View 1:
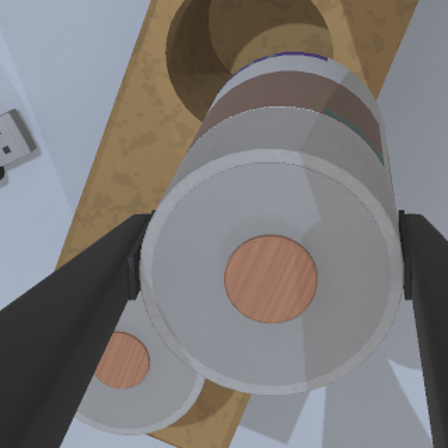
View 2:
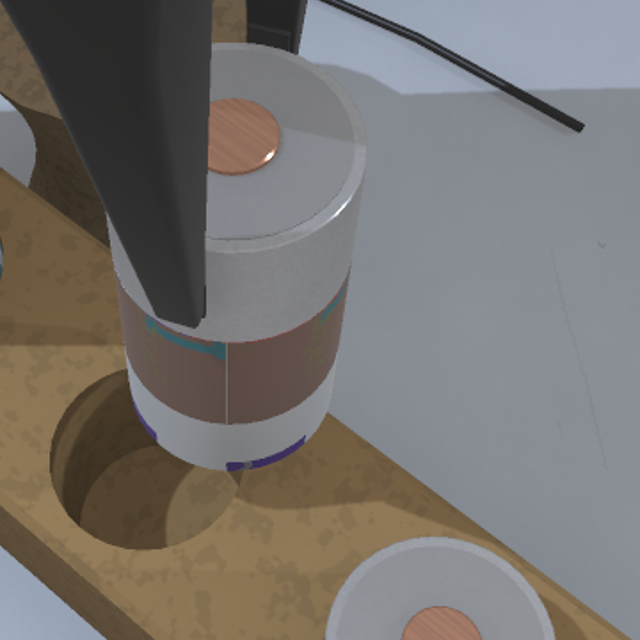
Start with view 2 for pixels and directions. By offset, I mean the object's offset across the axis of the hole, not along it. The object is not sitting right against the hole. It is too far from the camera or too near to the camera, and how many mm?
Too far from the camera, by 5 mm.
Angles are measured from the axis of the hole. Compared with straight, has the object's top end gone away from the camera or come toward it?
Away
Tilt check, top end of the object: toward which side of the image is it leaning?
Right
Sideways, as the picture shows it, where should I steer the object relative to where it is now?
Further left
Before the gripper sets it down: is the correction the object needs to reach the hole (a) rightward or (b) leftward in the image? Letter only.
b
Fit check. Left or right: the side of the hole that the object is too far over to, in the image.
Right
